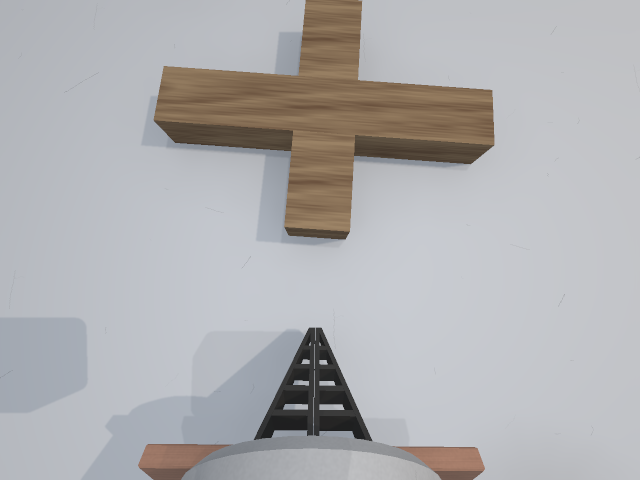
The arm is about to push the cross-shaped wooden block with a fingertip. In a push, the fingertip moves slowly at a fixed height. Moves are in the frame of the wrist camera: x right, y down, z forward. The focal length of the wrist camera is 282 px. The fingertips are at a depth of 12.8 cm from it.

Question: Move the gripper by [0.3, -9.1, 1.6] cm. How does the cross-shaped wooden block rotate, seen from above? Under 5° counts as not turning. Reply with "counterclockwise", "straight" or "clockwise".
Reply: straight

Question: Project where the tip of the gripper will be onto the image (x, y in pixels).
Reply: [322, 143]

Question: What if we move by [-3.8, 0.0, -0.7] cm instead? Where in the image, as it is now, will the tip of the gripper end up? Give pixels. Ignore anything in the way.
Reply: [226, 336]

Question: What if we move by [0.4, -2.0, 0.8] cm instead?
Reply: [323, 284]

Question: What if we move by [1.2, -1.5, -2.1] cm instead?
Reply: [345, 310]

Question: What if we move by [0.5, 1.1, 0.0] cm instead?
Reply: [325, 356]

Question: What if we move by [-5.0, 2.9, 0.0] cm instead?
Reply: [204, 396]
